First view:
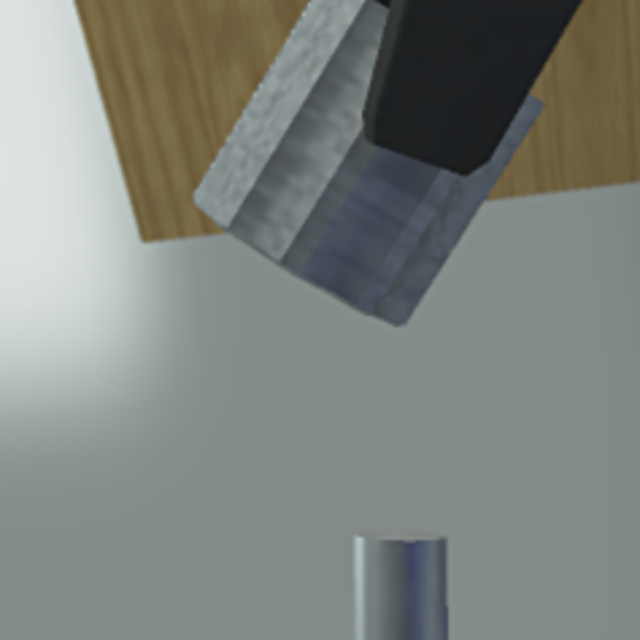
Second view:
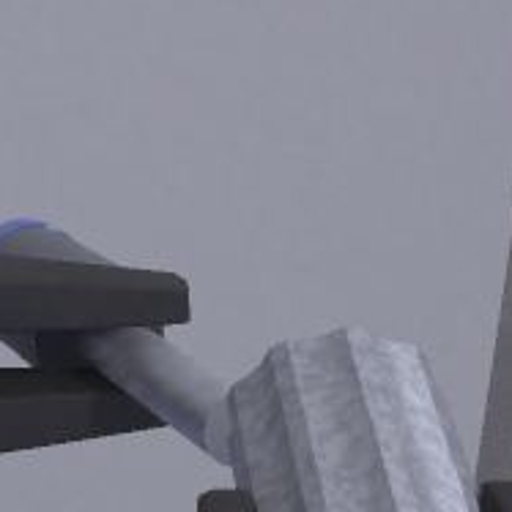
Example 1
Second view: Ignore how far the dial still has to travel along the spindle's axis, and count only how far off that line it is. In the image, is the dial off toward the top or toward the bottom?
Top

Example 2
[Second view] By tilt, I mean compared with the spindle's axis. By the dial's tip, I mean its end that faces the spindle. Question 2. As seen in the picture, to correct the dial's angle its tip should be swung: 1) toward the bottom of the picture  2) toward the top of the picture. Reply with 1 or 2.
1

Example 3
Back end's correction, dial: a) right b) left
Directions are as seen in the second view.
a

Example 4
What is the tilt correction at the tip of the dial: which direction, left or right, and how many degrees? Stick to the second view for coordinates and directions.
Left, 12°

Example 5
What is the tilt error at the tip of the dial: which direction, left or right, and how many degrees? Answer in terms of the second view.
Right, 12°
